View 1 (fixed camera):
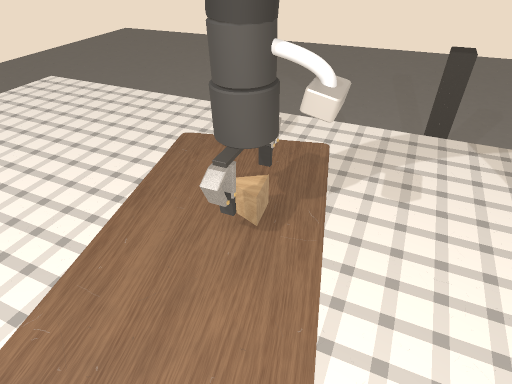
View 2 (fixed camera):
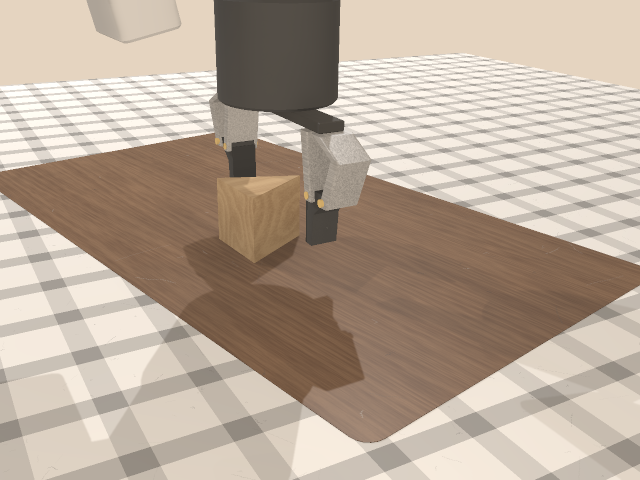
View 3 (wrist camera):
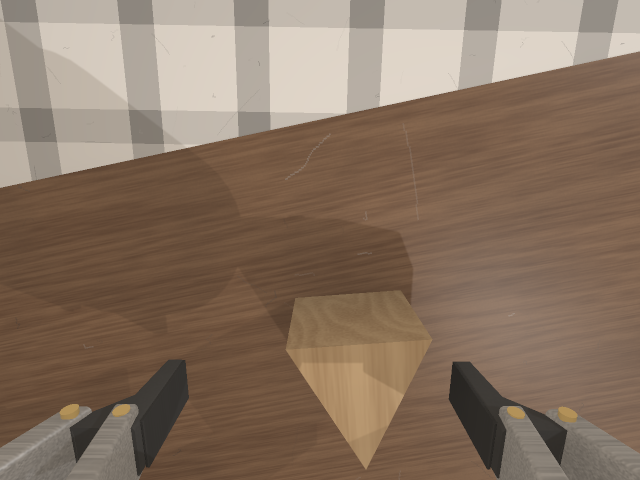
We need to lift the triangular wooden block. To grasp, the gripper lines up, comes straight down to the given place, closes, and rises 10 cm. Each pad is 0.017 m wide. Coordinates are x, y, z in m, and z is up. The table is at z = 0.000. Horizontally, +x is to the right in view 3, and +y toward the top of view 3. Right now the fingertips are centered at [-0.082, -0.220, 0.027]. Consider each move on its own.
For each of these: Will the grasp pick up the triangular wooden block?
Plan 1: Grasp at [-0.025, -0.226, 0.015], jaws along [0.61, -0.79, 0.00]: No.
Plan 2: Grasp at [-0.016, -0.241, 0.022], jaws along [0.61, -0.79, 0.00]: No.
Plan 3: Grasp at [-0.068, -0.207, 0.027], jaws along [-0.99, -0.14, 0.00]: Yes.
